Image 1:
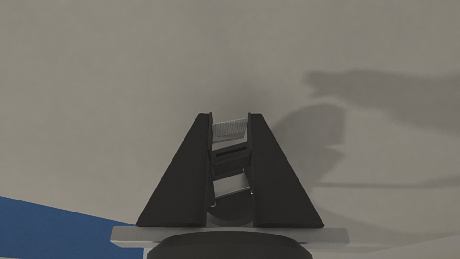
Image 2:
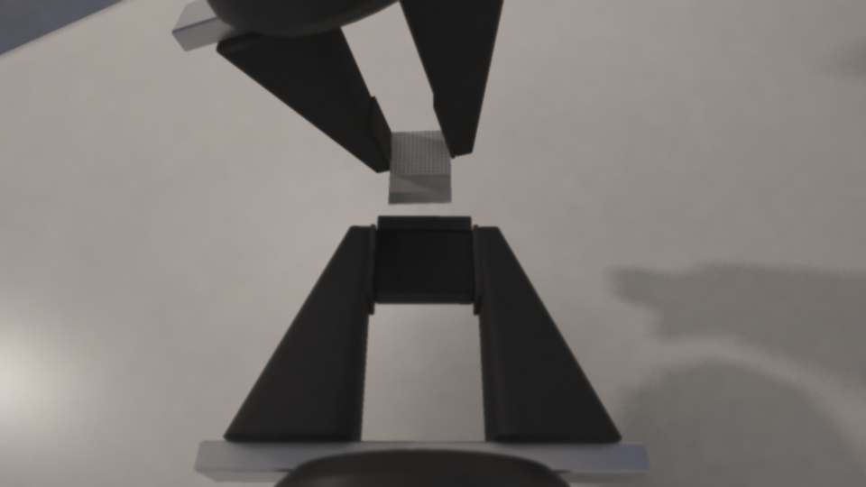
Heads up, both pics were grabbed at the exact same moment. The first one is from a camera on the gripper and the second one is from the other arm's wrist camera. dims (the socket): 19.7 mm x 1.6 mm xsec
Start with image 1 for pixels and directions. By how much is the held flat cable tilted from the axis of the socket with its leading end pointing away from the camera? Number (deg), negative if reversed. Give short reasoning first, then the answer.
If it were straight, the held flat cable would be seen about 28° from end-on
It's seen about 21° from end-on
Its back end leans 28 - 21 = 7° towards the camera, so its leading end points away from the camera
Answer: 7
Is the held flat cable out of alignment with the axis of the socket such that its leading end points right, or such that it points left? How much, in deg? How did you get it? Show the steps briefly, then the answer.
Leading end at [228, 140]
20 mm back along its center line: [229, 126]
If it were straight, that would be at [228, 122]
The difference has a component of 1.6 px right
At about 1.92 px/mm, that's 1.6 / 1.92 = 0.8 mm
Its back end leans asin(0.8 / 20) = 2° that way, so its leading end points left
Answer: Left, 2°
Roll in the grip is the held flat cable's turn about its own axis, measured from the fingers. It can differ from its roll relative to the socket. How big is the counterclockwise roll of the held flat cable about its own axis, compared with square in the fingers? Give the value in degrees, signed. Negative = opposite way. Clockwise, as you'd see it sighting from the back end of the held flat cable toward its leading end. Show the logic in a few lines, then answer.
Across its leading end, its midline runs from [212, 143] to [243, 137]
Square in the fingers, that would run from [212, 140] to [243, 140]
So it's rolled about 13° counterclockwise
Answer: 13
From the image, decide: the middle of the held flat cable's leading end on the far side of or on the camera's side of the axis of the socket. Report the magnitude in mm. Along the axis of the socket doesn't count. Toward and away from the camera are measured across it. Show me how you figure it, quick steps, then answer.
Image 1: leading end at [228, 140], socket at [231, 151]
Image 2: leading end at [419, 203], socket at [424, 223]
Let g be the gap along the axis, d the offset away from image 1's camera, and s the offset to the right in image 1
s ≈ -2.3 mm
In image 1 it looks 6.2 mm out along the axis: 0.43 g + 0.9 d + 0.01 s = 6.2
In image 2 it looks 5.8 mm out along the axis: 0.81 g - 0.56 d + 0.19 s = 5.8
Solving: g = 9.4 mm, d = 2.4 mm
Answer: Far side, 2.4 mm
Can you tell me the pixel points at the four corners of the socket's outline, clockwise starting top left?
[215, 154], [246, 146], [247, 148], [216, 156]
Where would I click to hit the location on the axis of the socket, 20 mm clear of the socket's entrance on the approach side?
[232, 135]
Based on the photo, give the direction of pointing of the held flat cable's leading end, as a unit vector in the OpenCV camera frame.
[-0.04, 0.39, 0.92]
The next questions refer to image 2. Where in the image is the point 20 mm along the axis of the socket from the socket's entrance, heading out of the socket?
[424, 169]
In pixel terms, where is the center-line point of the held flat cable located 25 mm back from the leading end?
[420, 136]
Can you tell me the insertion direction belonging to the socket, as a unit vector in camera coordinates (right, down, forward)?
[0.00, 0.83, -0.56]
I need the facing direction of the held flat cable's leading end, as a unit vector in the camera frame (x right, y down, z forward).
[0.00, 0.89, -0.45]
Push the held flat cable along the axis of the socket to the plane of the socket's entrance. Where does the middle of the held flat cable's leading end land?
[419, 229]
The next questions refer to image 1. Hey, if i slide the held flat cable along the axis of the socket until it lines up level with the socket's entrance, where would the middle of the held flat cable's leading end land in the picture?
[227, 147]
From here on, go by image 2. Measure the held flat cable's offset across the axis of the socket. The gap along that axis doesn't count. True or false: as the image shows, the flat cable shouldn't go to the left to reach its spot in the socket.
True
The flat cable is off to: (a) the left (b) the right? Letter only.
a
